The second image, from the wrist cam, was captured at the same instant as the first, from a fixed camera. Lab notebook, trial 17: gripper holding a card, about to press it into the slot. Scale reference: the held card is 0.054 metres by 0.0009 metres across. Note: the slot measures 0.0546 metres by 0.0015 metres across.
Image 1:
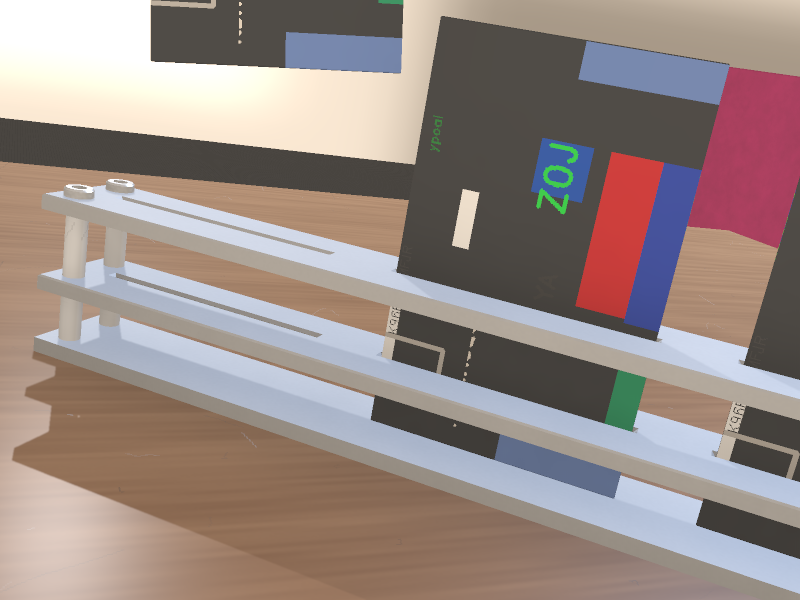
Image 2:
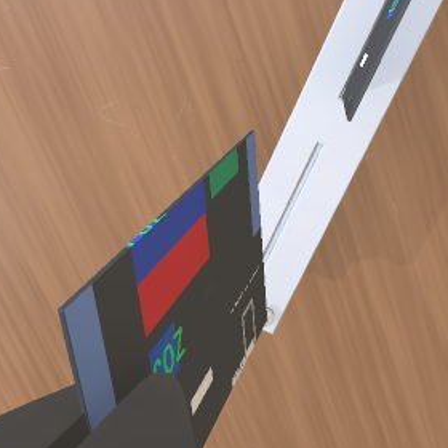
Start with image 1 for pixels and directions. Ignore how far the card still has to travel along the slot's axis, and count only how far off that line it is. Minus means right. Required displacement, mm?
8 mm

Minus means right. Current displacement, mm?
-8 mm

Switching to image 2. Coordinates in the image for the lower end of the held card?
(260, 231)

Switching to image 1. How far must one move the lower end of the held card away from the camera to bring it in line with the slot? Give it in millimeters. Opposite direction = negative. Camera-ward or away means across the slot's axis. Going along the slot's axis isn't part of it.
-3

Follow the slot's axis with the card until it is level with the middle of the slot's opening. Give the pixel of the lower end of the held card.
(257, 225)

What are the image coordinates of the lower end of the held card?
(277, 67)

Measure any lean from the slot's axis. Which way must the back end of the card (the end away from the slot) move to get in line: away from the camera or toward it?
Toward it

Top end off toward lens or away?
away

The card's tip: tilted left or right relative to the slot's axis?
right

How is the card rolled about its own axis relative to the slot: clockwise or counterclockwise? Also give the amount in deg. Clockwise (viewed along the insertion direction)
counterclockwise, 26.3°

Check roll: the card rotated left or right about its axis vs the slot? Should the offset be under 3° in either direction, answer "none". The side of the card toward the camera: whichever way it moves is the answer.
right

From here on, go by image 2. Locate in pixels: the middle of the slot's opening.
(283, 222)

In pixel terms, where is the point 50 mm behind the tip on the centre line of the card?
(189, 335)

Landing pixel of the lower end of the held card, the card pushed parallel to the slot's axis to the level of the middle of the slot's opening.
(271, 197)

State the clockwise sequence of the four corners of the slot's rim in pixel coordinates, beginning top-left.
(317, 146), (321, 149), (252, 291), (247, 289)

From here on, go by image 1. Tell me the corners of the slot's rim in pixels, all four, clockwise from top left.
(121, 198), (125, 197), (327, 251), (324, 252)

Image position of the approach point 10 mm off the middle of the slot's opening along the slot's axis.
(225, 180)

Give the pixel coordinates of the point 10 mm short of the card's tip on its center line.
(278, 20)

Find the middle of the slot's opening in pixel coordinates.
(220, 224)

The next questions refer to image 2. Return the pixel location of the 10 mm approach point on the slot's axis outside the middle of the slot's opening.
(281, 231)

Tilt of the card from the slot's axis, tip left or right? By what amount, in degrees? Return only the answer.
right, 8.0°

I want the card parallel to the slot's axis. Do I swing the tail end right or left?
right
